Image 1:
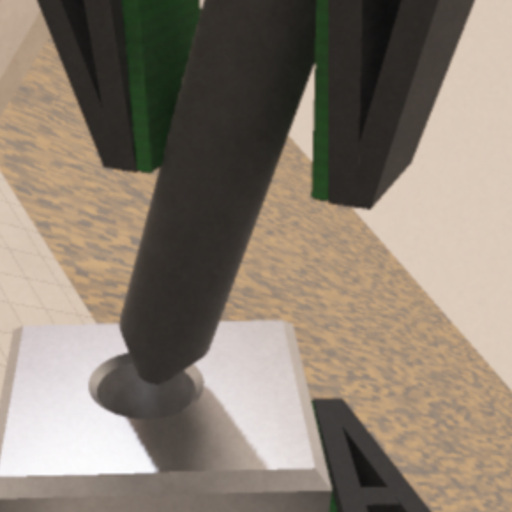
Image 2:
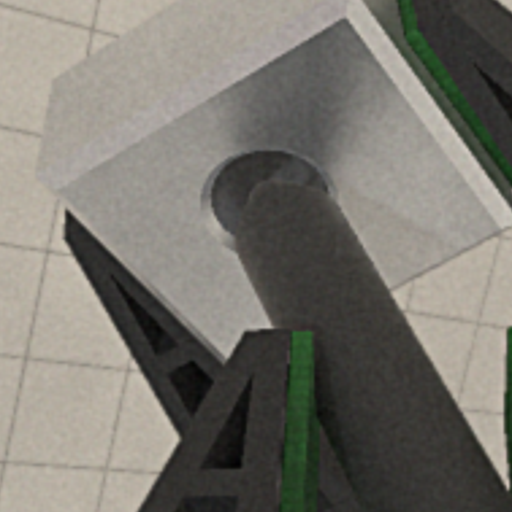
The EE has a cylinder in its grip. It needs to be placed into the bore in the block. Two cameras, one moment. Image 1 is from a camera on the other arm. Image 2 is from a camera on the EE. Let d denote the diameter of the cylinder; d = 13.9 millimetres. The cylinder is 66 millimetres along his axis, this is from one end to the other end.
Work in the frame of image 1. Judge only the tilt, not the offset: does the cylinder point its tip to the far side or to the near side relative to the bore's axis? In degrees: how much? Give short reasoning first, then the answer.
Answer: If it were straight, the cylinder would be seen about 55° from end-on
It's seen about 47° from end-on
Its tail end leans 55 - 47 = 8° to the near side, so its tip points to the far side
So: far side, 8°

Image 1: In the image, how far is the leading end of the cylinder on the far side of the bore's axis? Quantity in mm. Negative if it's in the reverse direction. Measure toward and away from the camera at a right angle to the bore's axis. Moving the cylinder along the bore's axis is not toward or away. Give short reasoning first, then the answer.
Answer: Image 1: tip at (153, 371), bore at (146, 383)
Image 2: tip at (269, 196), bore at (270, 205)
Let g be the gap along the axis, d the offset away from image 1's camera, and s the offset to the right in image 1
s ≈ 1.1 mm
In image 1 it looks 1.7 mm out along the axis: 0.81 g + 0.59 d = 1.7
In image 2 it looks -1.1 mm out along the axis: 0.58 g - 0.67 d - 0.47 s = -1.1
Solving: g = 0.9 mm, d = 1.6 mm
So: 1.6

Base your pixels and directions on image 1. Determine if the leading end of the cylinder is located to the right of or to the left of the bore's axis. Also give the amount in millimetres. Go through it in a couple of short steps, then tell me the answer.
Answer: Tip at (153, 371), bore at (146, 383)
Gap along the axis ≈ 0.9 mm
Pushed straight in, it lands at (153, 376)
Its miss has a component of 7.1 px right
Scale that way ≈ 6.56 px/mm
Offset = 7.1 / 6.56 = 1.1 mm
So: right, 1.1 mm

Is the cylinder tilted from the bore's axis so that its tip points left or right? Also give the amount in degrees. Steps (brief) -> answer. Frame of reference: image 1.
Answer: Tip at (153, 371)
50 mm back along its center line: (250, 63)
If it were straight, that would be at (144, 26)
The difference has a component of 102.7 px right
At about 8.6 px/mm, that's 102.7 / 8.6 = 11.9 mm
Its tail end leans asin(11.9 / 50) = 14° that way, so its tip points left
So: left, 14°
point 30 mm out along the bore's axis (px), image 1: (140, 198)
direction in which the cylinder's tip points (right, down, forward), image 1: [-0.24, 0.65, 0.72]
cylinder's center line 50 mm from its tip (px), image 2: (411, 457)
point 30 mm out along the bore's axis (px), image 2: (273, 359)
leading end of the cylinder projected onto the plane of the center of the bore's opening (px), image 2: (269, 192)

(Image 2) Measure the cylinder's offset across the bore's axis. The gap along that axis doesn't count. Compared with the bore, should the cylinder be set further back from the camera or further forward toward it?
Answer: Further back

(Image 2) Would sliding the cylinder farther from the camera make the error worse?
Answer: No
